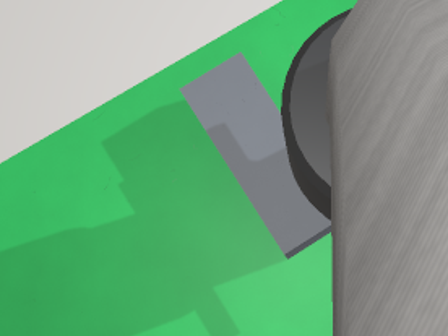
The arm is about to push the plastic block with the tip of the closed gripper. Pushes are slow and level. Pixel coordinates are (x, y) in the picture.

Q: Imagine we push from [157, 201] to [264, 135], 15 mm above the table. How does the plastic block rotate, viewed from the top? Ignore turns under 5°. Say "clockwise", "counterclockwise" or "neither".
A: clockwise
